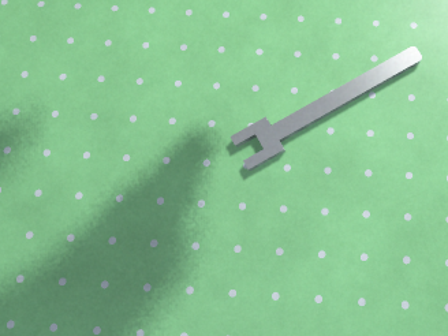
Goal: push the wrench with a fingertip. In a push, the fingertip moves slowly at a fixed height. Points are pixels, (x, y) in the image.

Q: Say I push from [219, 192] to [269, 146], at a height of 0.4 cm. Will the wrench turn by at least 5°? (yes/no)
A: no
